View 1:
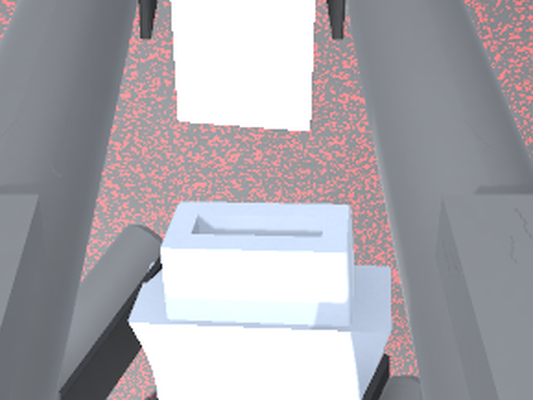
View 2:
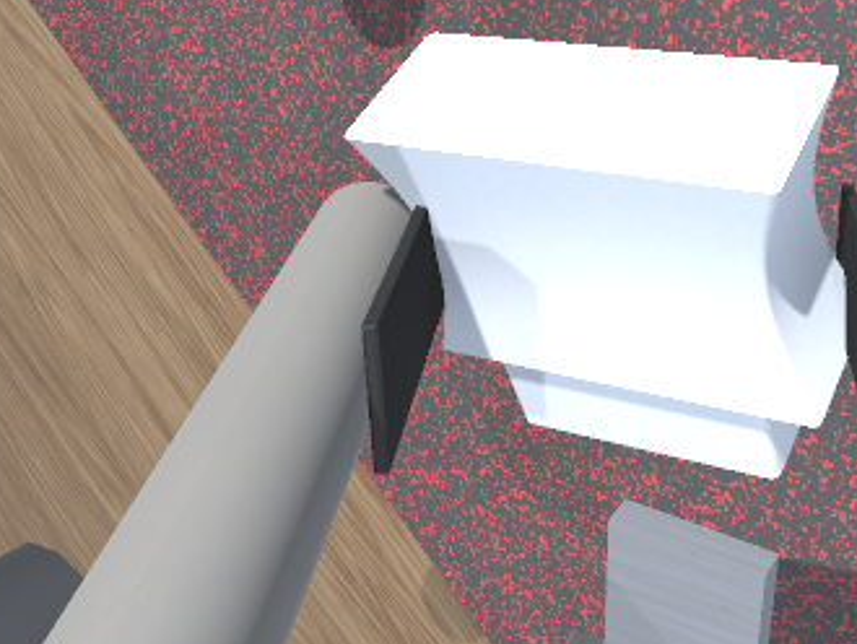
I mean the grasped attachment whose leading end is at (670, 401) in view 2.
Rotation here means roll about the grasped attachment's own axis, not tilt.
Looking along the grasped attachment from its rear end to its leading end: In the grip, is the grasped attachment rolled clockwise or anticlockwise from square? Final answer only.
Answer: Clockwise

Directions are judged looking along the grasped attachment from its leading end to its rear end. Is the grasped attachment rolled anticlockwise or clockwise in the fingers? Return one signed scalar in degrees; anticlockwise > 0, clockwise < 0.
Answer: +23.1

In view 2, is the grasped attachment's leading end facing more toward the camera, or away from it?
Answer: Away

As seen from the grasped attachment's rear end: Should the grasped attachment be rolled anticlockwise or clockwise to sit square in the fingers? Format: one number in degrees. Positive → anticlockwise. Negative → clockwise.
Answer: +23.1

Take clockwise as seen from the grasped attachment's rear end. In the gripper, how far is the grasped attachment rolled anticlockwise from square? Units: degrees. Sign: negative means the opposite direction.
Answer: -23.1
